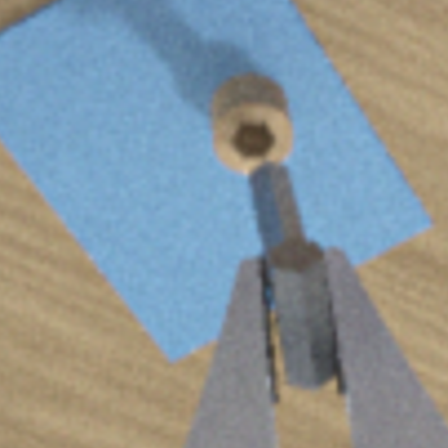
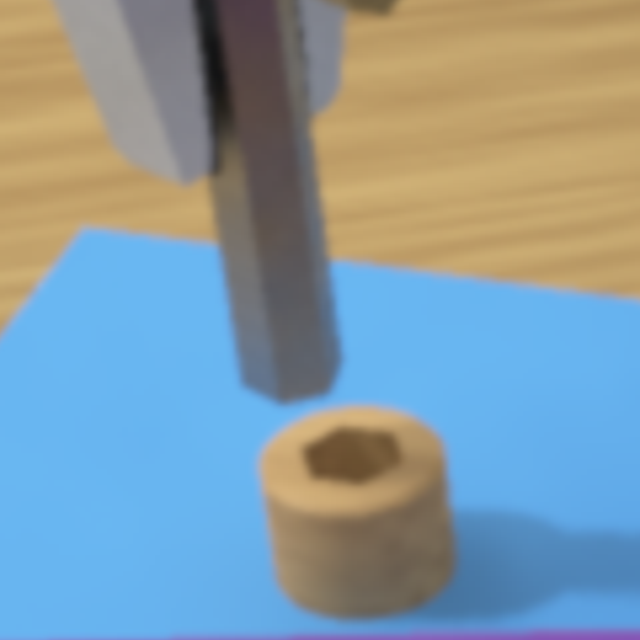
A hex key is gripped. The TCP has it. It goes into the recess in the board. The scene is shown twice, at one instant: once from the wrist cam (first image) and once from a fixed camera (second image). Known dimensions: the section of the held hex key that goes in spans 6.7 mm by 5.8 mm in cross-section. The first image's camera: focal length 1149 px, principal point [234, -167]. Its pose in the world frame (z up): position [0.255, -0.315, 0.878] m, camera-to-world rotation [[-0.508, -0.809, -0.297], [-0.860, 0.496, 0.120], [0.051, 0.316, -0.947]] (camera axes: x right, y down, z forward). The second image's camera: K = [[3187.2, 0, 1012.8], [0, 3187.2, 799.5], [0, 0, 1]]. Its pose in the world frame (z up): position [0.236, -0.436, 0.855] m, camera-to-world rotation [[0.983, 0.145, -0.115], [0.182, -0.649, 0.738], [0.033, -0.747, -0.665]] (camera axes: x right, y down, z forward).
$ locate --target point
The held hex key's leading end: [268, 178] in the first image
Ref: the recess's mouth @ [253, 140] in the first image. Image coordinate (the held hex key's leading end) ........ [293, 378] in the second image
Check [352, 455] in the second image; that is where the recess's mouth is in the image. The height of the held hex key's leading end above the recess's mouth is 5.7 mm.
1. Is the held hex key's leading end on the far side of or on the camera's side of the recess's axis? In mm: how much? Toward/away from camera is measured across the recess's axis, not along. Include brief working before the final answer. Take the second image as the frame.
The second image: tip at [293, 378], recess at [352, 455]
The first image: tip at [268, 178], recess at [253, 140]
Let g be the gap along the axis, d the offset away from the second image's camera, and s the offset to the right in the second image
s ≈ -3.1 mm
In the second image it looks 5.3 mm out along the axis: 0.82 g + 0.57 d + 0.01 s = 5.3
In the first image it looks 1.6 mm across the axis (right is positive): -0.66 d - 0.75 s = 1.6
Solving: g = 5.7 mm, d = 1.1 mm
=> 1.1 mm to the far side
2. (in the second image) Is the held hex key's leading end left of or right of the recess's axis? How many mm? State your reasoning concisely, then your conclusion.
Tip at [293, 378], recess at [352, 455]
Gap along the axis ≈ 5.7 mm
Pushed straight in, it lands at [303, 450]
Its miss has a component of 47.7 px left
Scale that way ≈ 15.55 px/mm
Offset = 47.7 / 15.55 = 3.1 mm
=> 3.1 mm left
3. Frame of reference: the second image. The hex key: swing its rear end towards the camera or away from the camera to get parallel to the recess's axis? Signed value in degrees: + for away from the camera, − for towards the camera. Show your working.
Tip at [293, 378]
20 mm back along its center line: [253, 114]
If it were straight, that would be at [254, 101]
The difference has a component of 12.0 px towards the camera
At about 8.31 px/mm, that's 12.0 / 8.31 = 1.4 mm
Its rear end leans asin(1.4 / 20) = 4° that way, so its tip points away from the camera
=> 4
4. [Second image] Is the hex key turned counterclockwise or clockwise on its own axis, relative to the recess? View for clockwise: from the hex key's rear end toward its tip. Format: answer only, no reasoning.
Clockwise
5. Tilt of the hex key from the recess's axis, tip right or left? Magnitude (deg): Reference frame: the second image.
0°
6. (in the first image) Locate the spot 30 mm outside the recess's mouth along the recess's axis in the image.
[269, 279]
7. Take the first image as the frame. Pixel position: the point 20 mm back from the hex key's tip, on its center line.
[288, 265]
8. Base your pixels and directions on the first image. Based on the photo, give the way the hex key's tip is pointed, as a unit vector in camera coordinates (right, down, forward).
[-0.10, -0.26, 0.96]
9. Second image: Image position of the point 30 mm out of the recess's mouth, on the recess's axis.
[298, 41]
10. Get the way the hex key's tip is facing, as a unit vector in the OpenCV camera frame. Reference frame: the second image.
[-0.04, 0.70, 0.72]
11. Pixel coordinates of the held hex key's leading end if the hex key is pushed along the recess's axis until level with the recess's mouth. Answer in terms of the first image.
[265, 155]
